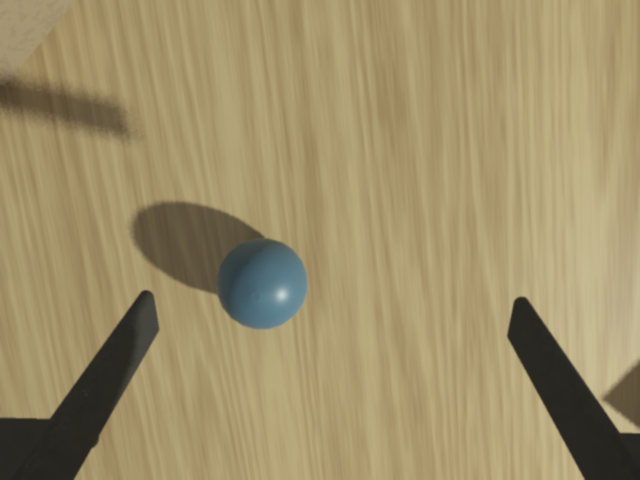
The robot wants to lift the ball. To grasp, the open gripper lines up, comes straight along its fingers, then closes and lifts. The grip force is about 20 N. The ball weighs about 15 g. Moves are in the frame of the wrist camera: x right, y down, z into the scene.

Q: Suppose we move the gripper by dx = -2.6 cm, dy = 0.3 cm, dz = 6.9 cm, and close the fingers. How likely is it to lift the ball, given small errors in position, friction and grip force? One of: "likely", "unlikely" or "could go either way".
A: could go either way

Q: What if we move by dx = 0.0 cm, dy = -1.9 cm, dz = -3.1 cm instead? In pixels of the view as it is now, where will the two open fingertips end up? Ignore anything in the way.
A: [100, 236] and [577, 243]

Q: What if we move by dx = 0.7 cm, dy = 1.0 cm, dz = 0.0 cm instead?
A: [186, 352] and [540, 359]

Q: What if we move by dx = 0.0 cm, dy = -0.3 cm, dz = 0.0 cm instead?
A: [155, 299] and [508, 305]

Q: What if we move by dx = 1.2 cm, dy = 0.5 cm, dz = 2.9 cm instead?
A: [226, 314] and [510, 319]

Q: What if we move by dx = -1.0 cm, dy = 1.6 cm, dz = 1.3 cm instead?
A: [135, 361] and [453, 368]

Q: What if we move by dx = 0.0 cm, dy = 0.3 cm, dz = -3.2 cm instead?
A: [98, 354] and [580, 364]

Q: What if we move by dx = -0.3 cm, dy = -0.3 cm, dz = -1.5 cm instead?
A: [119, 307] and [523, 314]
